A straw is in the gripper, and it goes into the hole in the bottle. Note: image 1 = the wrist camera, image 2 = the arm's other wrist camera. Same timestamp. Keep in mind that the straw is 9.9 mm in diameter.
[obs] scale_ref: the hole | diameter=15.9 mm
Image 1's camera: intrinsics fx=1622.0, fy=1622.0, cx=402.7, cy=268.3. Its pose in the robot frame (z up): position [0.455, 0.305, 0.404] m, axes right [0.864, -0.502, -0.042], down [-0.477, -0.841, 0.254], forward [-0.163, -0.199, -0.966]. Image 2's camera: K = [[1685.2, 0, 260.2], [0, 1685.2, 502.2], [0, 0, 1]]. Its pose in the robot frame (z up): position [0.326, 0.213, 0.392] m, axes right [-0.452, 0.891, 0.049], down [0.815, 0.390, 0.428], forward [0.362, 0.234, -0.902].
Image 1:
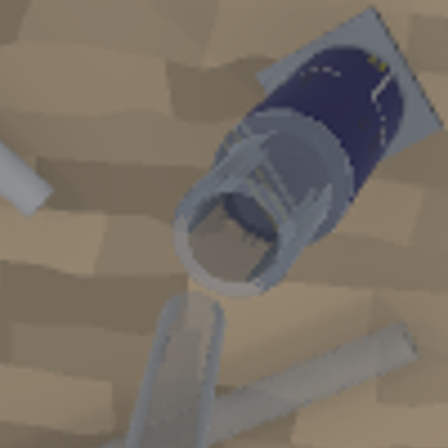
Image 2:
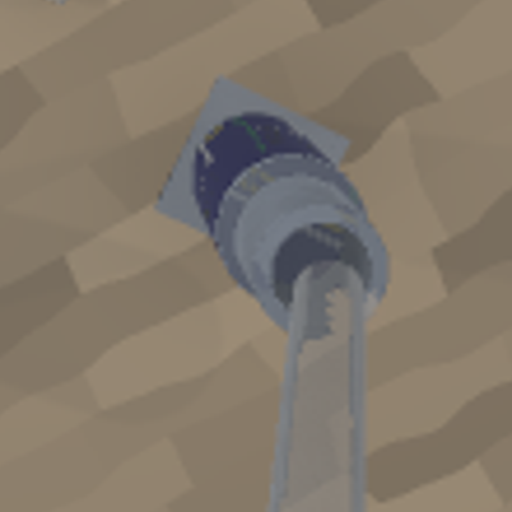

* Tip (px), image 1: (192, 322)
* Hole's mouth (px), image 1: (233, 238)
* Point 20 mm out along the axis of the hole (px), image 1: (202, 275)
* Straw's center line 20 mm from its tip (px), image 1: (182, 369)
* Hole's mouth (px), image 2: (321, 273)
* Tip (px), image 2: (328, 294)
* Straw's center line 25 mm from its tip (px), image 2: (325, 359)
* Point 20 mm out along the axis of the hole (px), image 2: (340, 300)
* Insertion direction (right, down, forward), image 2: [-0.10, -0.33, 0.94]
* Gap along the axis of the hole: 29.7 mm
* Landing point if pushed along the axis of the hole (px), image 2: (301, 254)
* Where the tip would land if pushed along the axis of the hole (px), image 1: (240, 262)
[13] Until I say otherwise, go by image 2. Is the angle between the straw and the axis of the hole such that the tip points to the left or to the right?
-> Right
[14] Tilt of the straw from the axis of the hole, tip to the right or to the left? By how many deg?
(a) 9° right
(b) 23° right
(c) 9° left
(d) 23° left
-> a
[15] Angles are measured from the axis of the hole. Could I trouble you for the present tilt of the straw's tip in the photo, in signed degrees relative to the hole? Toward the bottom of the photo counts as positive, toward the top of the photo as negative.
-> -7°
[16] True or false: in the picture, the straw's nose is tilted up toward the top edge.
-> True
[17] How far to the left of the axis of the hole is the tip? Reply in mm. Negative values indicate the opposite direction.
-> 3.2
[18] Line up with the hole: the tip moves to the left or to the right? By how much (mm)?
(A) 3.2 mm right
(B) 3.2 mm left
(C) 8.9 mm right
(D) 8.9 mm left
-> A
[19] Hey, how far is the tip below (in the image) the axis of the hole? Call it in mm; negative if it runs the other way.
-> -3.0
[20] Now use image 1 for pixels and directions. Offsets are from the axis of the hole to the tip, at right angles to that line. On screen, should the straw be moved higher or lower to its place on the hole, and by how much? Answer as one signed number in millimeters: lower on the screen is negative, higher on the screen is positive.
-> +4.2 mm
